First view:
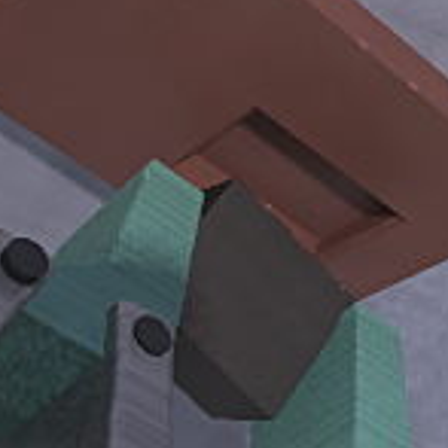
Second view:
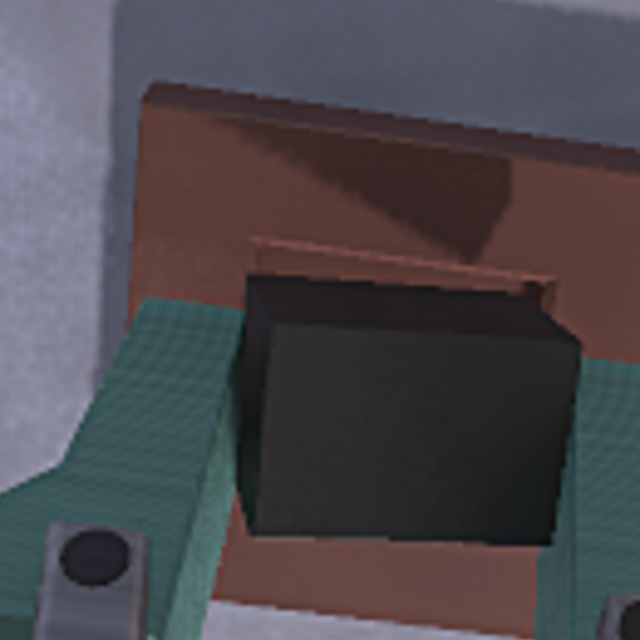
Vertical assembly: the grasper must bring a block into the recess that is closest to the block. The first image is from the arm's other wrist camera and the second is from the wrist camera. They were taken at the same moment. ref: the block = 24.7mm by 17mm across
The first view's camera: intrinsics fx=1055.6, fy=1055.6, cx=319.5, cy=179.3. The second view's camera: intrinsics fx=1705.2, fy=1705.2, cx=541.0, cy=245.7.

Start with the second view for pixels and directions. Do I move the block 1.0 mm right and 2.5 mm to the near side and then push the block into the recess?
No. That move goes the wrong way. Swing the block's back end 12° left and 17° to the far side, pivoting on its leading end. Shift the block 1.0 mm right and 2.5 mm to the far side. Then push it straight in.
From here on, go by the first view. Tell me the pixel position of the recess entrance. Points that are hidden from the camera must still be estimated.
(286, 194)
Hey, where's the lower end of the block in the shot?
(266, 247)
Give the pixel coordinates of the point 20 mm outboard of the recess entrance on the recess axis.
(252, 306)
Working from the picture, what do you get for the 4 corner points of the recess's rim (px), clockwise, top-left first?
(177, 169), (256, 113), (396, 219), (312, 263)
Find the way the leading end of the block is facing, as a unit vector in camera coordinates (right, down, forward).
[0.53, -0.69, 0.50]
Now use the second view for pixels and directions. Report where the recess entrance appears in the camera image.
(389, 359)
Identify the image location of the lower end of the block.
(376, 375)
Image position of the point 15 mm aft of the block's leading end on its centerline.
(405, 418)
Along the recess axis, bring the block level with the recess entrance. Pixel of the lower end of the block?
(383, 334)
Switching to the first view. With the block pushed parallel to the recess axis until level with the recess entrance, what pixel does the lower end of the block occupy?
(280, 204)
